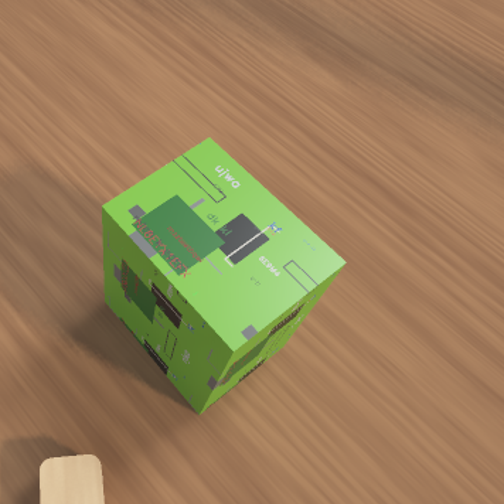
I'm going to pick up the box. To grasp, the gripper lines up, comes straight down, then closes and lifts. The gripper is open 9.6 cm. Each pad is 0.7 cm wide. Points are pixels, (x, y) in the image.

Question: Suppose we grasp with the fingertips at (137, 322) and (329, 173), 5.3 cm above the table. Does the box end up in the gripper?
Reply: Yes
